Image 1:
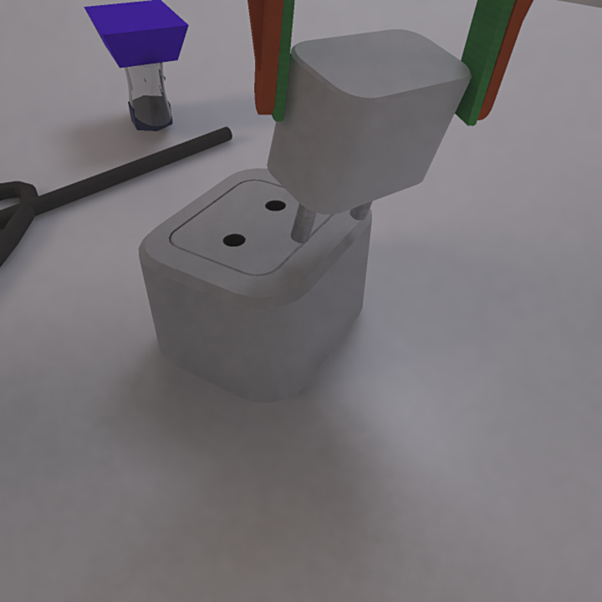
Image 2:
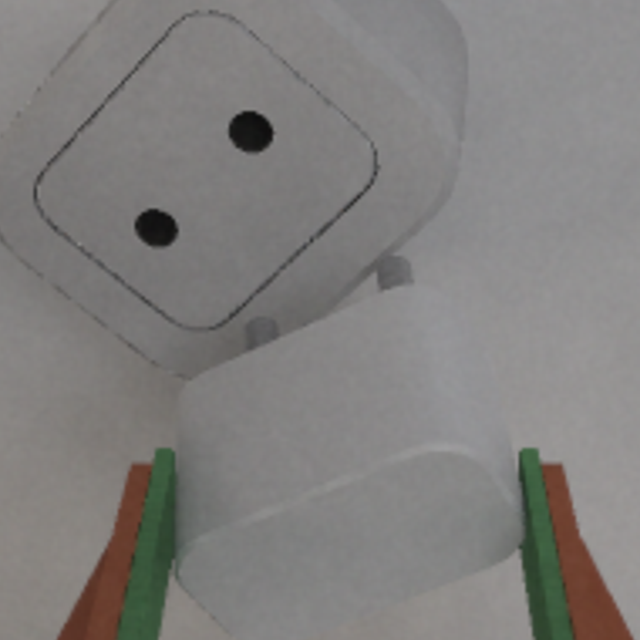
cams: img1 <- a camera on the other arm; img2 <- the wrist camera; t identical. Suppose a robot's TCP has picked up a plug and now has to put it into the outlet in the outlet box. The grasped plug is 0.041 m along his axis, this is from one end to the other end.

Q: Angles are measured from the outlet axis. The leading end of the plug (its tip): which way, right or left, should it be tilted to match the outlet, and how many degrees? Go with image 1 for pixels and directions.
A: Right, 12°

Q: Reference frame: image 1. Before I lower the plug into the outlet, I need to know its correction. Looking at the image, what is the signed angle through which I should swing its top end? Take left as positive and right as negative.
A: 12°

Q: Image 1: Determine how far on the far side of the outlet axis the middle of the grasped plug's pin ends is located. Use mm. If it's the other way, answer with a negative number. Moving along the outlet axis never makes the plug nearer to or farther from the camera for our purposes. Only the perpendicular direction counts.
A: -9.6

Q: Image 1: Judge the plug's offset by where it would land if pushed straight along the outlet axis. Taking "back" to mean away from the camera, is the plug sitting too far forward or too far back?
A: too far forward

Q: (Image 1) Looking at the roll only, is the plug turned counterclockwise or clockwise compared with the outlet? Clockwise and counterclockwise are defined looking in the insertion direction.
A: Clockwise

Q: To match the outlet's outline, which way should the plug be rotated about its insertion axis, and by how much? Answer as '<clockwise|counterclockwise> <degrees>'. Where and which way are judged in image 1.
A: counterclockwise 20

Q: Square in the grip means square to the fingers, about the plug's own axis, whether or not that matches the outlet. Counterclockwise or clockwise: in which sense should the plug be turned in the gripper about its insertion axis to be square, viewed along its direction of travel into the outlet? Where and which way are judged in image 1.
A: Clockwise

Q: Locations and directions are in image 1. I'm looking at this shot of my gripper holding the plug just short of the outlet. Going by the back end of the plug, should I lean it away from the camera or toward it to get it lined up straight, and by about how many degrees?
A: Away from the camera, 8°

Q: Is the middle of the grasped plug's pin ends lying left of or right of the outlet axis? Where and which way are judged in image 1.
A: Right

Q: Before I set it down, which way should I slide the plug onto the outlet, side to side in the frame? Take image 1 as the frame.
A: Left
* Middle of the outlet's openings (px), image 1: [255, 222]
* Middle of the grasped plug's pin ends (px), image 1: [329, 226]
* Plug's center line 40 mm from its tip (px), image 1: [384, 67]
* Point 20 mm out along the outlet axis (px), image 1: [252, 149]
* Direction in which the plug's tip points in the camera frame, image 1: [-0.22, 0.65, 0.73]
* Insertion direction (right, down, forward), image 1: [-0.01, 0.76, 0.65]
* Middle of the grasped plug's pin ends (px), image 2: [326, 297]
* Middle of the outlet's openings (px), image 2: [202, 181]
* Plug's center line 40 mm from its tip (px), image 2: [350, 543]
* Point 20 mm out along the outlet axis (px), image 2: [167, 258]
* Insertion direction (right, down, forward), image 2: [0.10, -0.50, 0.86]
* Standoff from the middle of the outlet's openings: 4.9 mm
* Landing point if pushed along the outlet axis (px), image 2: [330, 277]
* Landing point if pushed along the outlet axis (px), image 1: [328, 243]

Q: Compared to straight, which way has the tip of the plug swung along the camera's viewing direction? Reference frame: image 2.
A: Toward the camera
